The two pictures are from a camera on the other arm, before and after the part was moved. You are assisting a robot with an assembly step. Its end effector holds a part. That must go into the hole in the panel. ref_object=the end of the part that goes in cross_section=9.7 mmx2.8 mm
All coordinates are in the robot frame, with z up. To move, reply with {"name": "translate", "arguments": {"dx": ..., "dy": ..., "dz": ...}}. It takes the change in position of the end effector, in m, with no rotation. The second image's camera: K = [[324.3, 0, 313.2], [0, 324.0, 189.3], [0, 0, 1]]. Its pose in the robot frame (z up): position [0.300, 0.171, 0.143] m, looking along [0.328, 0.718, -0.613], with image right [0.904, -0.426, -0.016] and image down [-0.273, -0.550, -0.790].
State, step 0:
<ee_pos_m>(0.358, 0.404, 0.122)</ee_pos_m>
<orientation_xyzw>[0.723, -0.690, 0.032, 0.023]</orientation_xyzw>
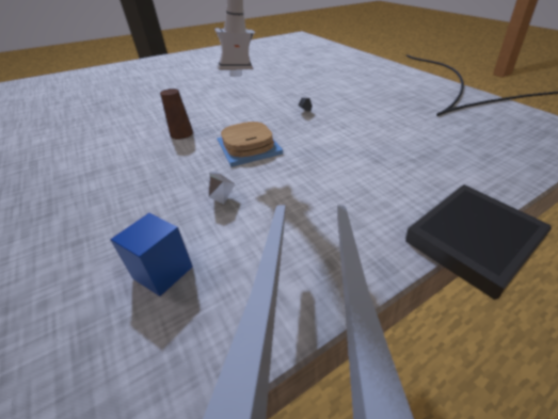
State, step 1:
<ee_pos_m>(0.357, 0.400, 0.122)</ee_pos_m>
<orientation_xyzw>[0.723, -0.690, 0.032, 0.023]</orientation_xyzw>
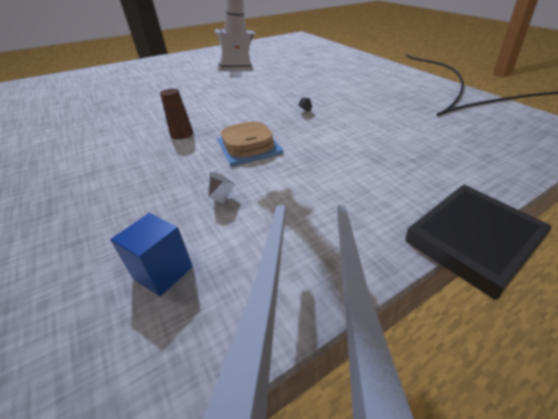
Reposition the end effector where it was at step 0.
{"name": "translate", "arguments": {"dx": 0.001, "dy": 0.004, "dz": 0.000}}
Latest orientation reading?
[0.723, -0.690, 0.032, 0.023]
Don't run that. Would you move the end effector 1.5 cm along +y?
{"name": "translate", "arguments": {"dx": 0.000, "dy": 0.015, "dz": 0.000}}
